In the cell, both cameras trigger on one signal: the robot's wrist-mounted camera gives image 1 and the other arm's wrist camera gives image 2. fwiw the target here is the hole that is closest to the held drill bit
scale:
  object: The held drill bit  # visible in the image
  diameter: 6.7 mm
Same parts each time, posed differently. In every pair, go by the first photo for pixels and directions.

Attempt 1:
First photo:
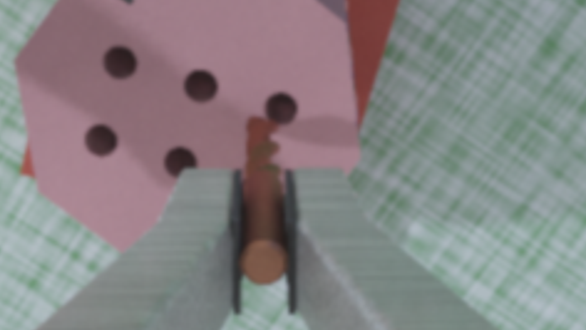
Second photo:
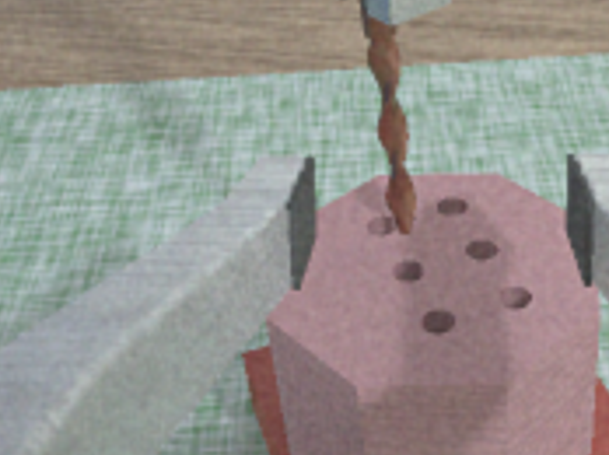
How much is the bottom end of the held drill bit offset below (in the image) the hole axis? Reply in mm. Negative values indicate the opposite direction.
3.3
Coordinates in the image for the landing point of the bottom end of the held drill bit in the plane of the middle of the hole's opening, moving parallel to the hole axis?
(262, 124)
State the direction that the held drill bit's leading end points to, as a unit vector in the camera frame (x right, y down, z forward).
[-0.06, -0.29, 0.95]

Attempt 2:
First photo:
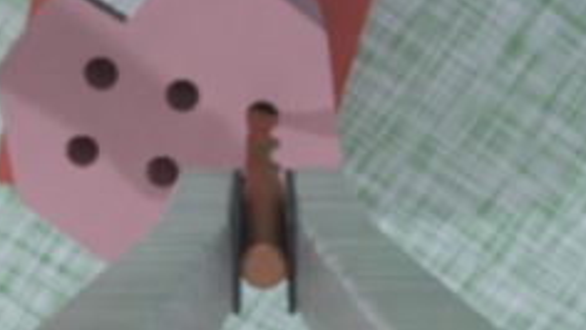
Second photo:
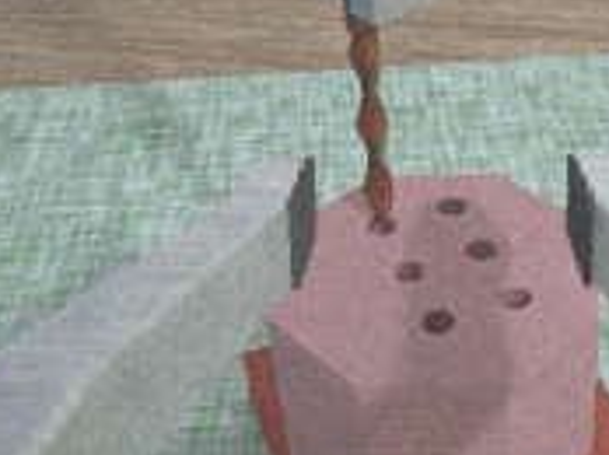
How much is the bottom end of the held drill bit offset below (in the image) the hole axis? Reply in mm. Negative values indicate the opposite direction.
-0.1
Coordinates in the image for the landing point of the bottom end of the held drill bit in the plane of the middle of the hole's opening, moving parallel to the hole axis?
(263, 116)
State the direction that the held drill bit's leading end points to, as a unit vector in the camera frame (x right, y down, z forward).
[-0.06, -0.31, 0.95]
